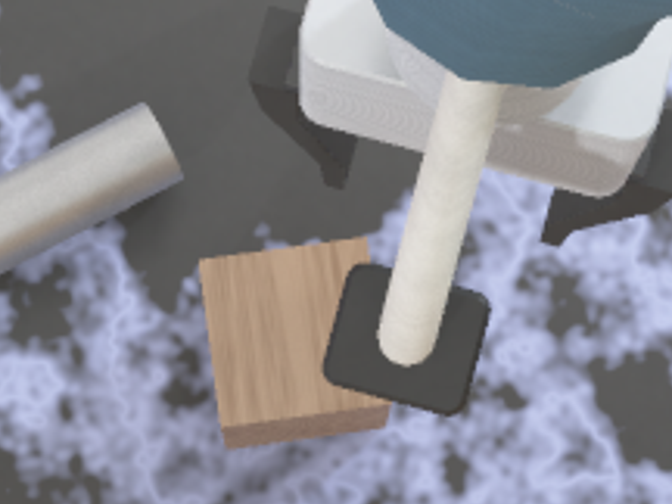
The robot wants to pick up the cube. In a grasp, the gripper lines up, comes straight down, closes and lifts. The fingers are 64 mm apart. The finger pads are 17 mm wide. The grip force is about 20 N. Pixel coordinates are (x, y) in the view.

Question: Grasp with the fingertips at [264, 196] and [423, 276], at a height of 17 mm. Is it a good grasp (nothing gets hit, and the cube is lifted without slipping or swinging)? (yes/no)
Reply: no
